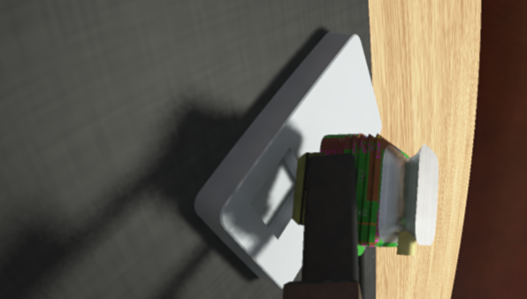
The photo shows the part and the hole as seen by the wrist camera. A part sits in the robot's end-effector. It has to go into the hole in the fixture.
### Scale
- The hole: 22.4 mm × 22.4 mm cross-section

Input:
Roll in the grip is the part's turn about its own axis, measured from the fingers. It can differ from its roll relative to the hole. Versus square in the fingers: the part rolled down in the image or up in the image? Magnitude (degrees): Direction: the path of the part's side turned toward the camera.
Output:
Down, 27 degrees
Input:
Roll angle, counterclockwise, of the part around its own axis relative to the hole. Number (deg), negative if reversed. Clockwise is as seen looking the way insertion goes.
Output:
28
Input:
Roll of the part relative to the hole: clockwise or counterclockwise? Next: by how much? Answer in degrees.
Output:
Counterclockwise, 28 degrees
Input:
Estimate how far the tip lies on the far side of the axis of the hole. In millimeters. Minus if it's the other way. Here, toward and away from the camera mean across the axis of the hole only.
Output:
1.4
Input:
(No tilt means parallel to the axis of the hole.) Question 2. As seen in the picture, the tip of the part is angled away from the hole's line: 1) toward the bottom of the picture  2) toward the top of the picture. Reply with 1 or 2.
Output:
1
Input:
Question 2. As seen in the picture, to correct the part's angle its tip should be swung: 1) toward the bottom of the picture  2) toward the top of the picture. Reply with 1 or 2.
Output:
2
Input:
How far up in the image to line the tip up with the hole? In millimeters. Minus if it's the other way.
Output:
-3.4
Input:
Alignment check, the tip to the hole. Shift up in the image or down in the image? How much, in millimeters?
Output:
Down, 3.4 mm
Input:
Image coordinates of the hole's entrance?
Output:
[283, 195]
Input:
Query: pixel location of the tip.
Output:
[309, 192]
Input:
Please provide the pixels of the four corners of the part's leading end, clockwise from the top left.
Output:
[297, 159], [325, 170], [320, 222], [291, 218]
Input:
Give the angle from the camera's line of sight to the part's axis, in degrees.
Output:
59 degrees
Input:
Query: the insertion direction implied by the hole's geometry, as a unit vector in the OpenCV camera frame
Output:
[-0.83, -0.24, 0.50]
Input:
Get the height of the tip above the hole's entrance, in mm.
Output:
8.2 mm
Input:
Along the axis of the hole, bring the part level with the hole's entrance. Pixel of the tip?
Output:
[289, 185]
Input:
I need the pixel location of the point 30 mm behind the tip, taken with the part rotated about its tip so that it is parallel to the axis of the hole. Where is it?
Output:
[397, 221]
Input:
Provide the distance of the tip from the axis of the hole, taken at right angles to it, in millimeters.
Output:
3.7 mm
